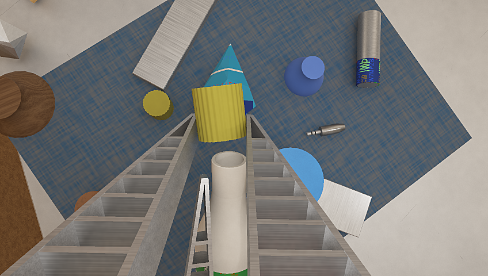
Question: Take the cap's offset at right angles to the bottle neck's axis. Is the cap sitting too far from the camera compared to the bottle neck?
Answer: Yes

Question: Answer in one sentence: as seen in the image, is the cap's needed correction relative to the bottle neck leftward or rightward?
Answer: Its needed correction is rightward.

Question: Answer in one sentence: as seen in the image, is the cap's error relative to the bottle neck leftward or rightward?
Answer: Its error is leftward.

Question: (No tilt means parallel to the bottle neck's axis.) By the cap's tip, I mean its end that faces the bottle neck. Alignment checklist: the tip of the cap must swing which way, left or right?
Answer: left

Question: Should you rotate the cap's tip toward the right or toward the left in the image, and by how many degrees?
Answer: Toward the left, 7°

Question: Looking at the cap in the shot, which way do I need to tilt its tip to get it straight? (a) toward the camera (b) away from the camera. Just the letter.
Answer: b
